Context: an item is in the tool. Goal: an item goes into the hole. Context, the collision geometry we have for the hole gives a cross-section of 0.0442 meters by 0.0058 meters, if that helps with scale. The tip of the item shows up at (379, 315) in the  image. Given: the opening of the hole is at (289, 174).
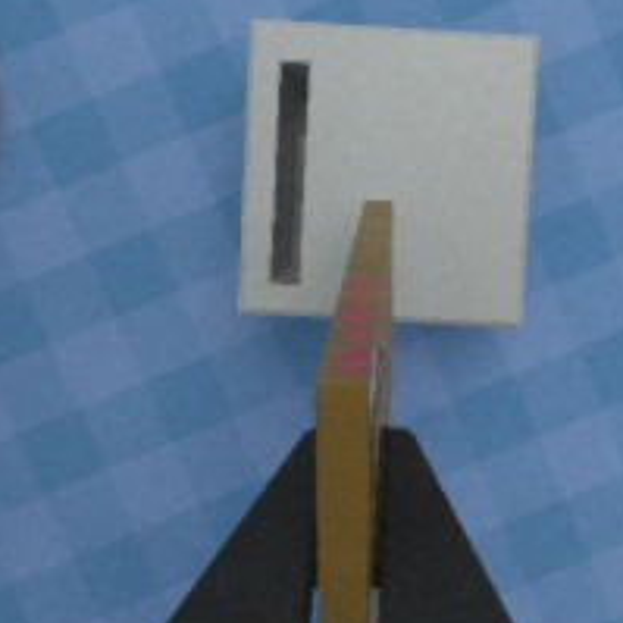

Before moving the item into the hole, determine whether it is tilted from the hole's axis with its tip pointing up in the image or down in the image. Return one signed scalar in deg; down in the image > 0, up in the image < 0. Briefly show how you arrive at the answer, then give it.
Tip at (379, 315)
50 mm back along its center line: (365, 416)
If it were straight, that would be at (366, 364)
The difference has a component of 53.2 px down in the image
At about 7.01 px/mm, that's 53.2 / 7.01 = 7.6 mm
Its tail end leans asin(7.6 / 50) = 9° that way, so its tip points up in the image
=> -9
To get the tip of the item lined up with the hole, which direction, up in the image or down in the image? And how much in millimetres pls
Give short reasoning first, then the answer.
Tip at (379, 315), hole at (289, 174)
Gap along the axis ≈ 16.2 mm
Pushed straight in, it lands at (382, 303)
Its miss has a component of 129.4 px down in the image
Scale that way ≈ 4.98 px/mm
Offset = 129.4 / 4.98 = 26.0 mm
=> 26.0 mm up
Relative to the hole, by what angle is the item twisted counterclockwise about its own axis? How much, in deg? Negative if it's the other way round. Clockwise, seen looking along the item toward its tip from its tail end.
3
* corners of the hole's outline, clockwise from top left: (279, 61), (309, 63), (298, 285), (269, 283)
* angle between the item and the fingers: 13°
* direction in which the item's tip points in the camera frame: [-0.02, -0.23, 0.97]
